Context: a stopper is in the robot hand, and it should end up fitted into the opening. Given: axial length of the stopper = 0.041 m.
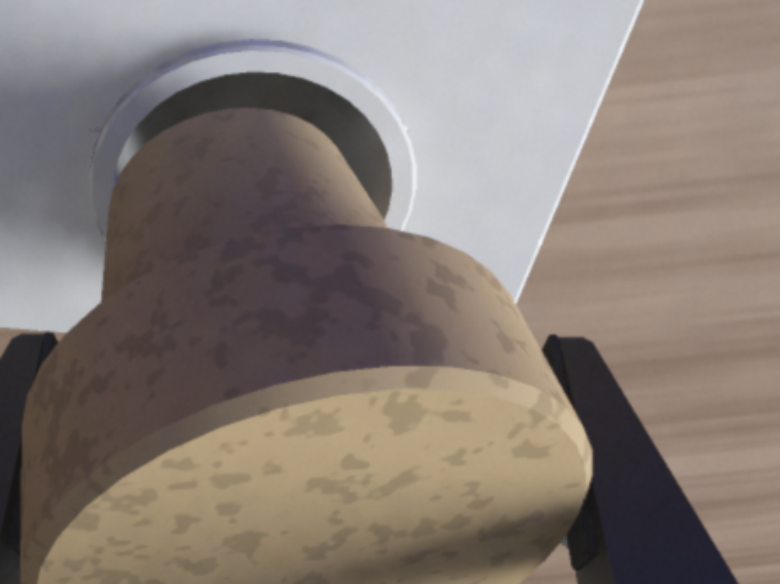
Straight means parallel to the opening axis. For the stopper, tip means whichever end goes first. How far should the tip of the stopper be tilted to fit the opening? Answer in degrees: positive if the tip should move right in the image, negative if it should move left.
+8.3°
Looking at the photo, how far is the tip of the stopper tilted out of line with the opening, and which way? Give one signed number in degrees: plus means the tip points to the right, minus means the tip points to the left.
-8.3°
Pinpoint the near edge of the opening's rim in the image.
(248, 72)
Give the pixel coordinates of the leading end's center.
(231, 206)
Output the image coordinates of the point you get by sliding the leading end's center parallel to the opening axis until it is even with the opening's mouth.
(230, 186)
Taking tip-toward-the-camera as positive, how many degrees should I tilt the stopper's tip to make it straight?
-6.8 degrees
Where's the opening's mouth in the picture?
(254, 195)
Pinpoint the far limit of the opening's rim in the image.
(258, 300)
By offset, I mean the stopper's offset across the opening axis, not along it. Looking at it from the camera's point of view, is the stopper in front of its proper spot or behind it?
front
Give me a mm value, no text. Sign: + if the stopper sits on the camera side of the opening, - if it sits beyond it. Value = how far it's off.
1.4
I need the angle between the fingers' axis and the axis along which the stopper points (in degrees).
19.1
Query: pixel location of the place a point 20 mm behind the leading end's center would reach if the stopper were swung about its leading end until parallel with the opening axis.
(235, 334)
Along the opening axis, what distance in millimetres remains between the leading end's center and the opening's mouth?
3.9 mm
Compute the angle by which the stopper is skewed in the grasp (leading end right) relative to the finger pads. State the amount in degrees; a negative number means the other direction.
-12.9
